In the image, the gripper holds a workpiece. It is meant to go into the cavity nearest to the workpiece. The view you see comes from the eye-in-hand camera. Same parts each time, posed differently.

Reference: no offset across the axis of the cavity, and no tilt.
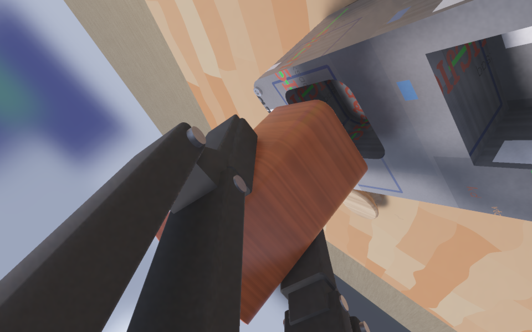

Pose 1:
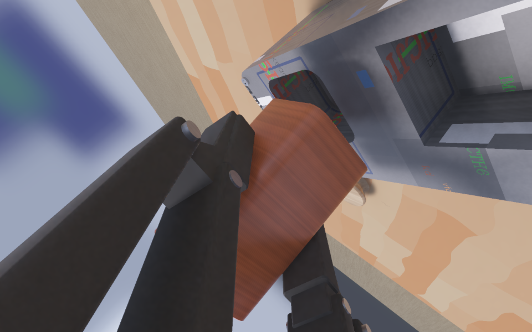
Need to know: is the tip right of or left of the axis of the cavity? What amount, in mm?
9.5 mm right

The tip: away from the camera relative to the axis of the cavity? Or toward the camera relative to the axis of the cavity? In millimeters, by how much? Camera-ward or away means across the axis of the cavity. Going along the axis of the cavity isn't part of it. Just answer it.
18.9 mm toward
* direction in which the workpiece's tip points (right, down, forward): [0.65, -0.75, 0.11]

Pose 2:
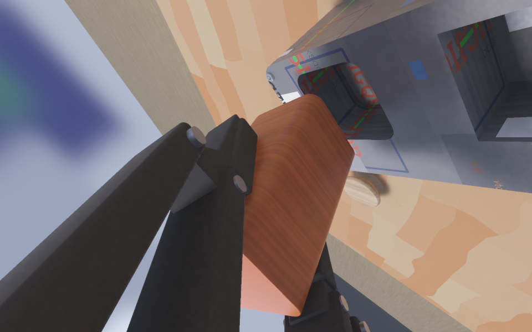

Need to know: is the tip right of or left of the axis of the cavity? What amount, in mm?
3.3 mm left

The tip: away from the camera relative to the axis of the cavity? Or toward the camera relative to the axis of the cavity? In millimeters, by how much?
6.8 mm away
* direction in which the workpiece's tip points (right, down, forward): [0.41, -0.65, 0.64]
